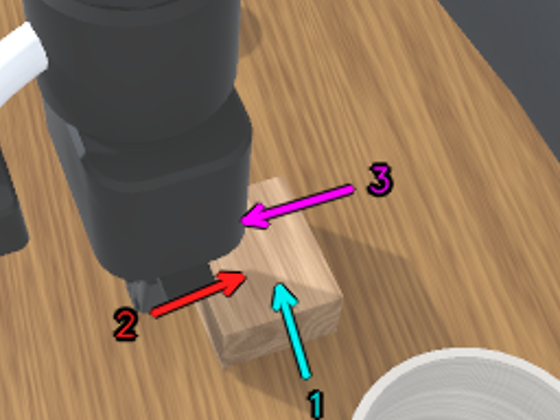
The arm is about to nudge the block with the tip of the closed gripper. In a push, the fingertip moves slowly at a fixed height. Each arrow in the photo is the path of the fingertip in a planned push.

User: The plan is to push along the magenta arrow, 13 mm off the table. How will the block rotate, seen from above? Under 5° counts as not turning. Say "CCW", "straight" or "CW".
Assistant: CCW
